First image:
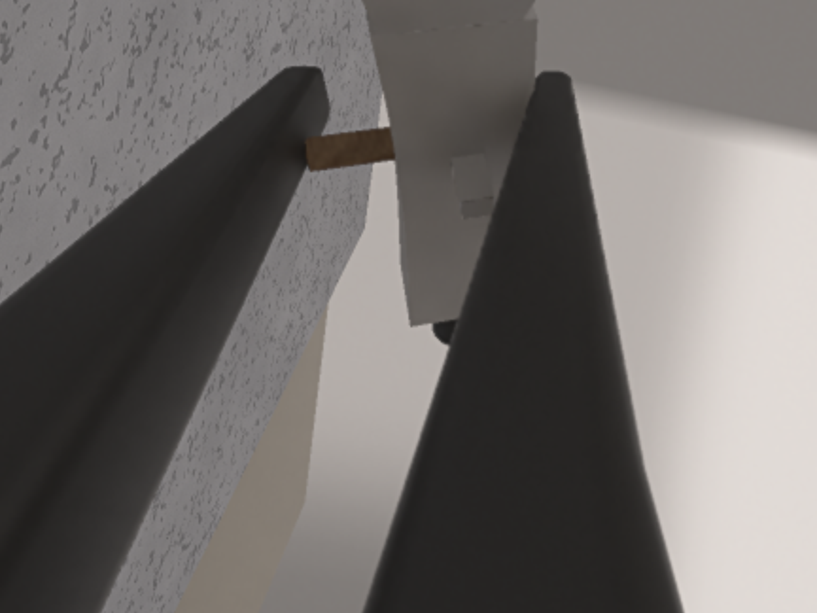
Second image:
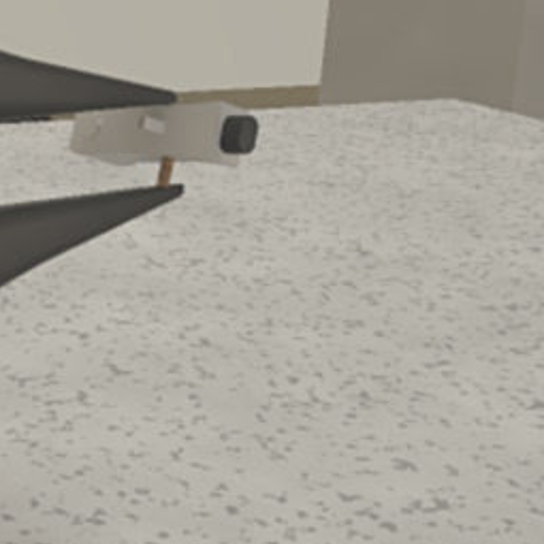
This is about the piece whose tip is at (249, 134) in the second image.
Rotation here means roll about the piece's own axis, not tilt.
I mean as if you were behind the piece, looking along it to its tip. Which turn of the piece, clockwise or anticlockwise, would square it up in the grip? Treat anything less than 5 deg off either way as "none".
clockwise
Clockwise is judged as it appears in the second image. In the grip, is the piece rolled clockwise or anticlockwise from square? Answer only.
clockwise
